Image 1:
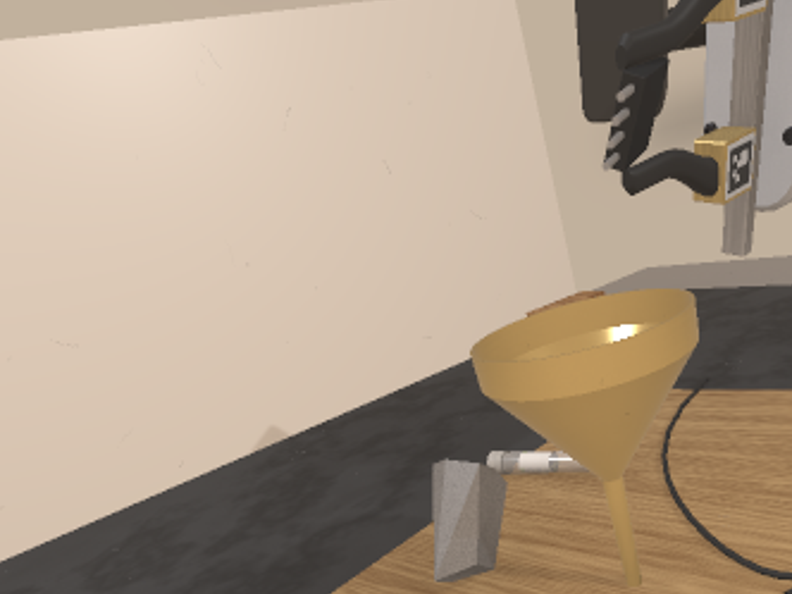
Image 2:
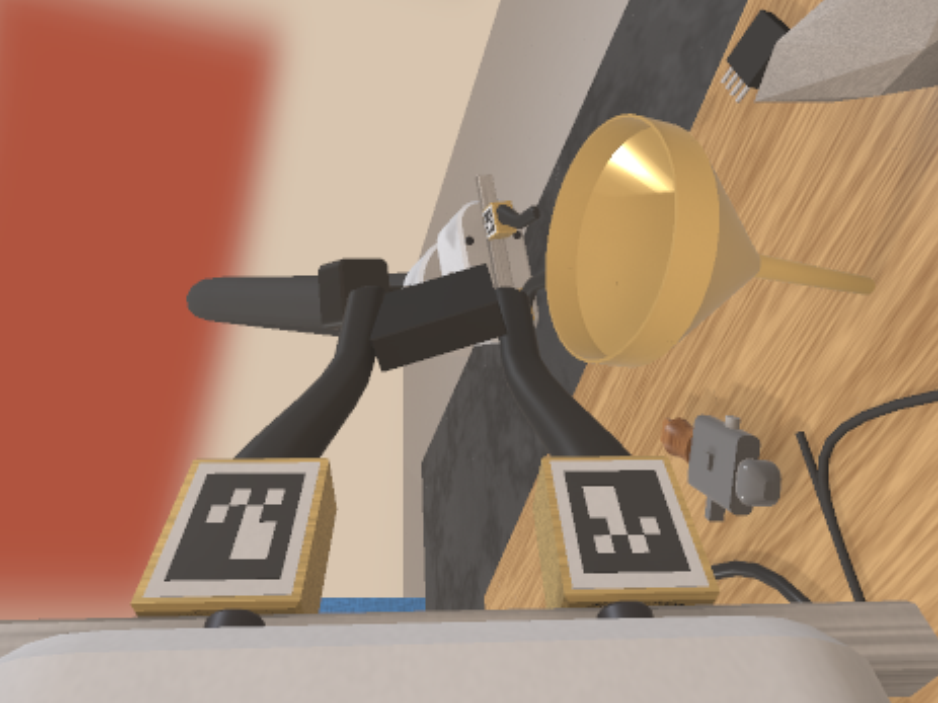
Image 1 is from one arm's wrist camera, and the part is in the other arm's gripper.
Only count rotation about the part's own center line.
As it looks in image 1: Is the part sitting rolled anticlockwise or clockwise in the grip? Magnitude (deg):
18° clockwise

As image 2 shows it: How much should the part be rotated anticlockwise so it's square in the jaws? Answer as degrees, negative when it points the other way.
-18

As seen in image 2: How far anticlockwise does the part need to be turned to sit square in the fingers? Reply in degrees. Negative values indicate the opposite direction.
-18
